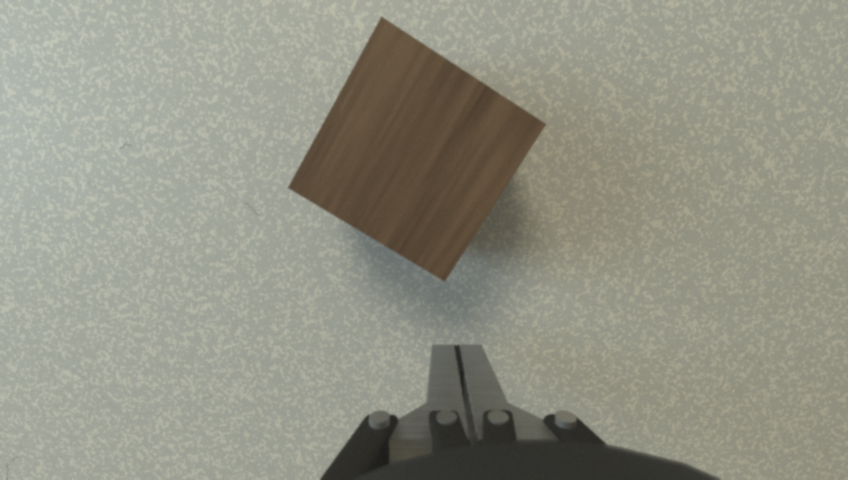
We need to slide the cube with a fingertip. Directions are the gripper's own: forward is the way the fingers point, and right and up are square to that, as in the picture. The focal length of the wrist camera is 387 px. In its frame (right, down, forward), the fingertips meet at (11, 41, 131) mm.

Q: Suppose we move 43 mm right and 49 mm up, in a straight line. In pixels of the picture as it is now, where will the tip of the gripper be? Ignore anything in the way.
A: (593, 214)

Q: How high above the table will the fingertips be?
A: 20 mm

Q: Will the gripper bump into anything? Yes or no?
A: No

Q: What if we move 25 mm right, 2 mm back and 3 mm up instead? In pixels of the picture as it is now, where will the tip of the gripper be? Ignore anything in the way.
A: (531, 353)

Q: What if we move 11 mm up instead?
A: (456, 327)
